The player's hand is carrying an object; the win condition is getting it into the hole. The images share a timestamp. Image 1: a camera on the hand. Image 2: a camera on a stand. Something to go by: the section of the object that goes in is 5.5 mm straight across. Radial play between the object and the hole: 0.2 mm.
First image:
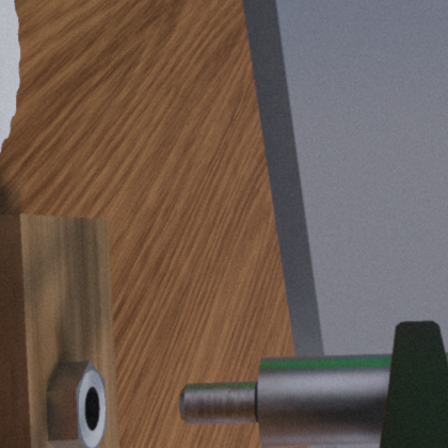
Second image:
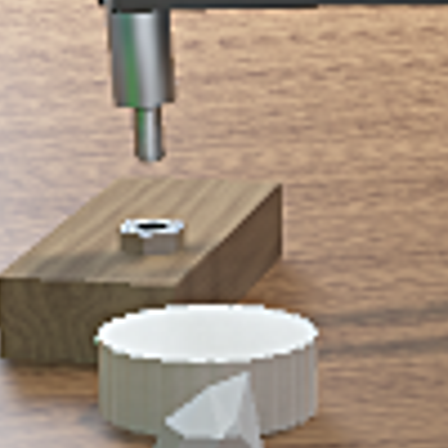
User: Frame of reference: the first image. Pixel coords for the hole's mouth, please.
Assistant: (92, 408)
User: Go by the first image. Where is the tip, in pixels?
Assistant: (181, 404)
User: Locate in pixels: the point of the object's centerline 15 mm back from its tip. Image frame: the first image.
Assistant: (292, 400)
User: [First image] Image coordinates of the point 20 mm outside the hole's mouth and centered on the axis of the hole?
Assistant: (236, 401)
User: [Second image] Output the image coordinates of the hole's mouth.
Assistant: (152, 226)
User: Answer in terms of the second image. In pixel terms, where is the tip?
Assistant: (150, 161)
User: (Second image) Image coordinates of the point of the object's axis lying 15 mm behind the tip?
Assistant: (143, 81)
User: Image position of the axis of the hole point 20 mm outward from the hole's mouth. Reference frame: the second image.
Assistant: (150, 121)
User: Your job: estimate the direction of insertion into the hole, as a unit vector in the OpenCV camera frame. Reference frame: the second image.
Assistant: [0.02, 0.99, 0.13]
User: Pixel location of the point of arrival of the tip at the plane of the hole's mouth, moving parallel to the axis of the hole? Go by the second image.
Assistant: (152, 226)
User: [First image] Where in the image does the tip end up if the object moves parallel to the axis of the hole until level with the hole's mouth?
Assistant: (92, 408)
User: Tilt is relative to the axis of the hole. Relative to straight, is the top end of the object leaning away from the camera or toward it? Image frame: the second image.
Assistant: It leans 3 degrees away from the camera.
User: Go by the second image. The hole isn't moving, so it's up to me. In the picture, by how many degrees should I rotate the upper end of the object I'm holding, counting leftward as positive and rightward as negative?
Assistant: -4°
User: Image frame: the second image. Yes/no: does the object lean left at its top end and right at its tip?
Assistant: yes
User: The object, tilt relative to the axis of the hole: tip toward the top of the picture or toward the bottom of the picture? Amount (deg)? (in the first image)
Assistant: 1° up
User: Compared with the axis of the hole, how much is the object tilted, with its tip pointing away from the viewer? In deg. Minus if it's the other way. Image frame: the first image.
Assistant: -5
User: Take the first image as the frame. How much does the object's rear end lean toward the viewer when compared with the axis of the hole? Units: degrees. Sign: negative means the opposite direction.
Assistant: -5
